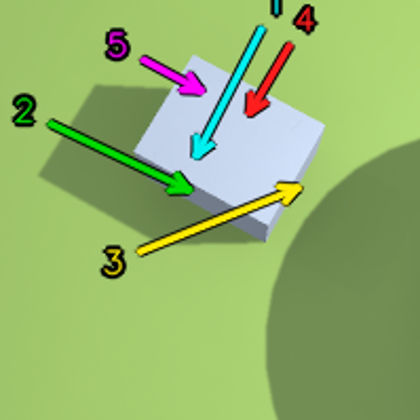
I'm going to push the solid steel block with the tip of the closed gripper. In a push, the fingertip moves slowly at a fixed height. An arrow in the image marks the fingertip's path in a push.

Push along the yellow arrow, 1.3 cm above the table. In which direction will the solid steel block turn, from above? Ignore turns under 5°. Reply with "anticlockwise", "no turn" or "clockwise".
anticlockwise
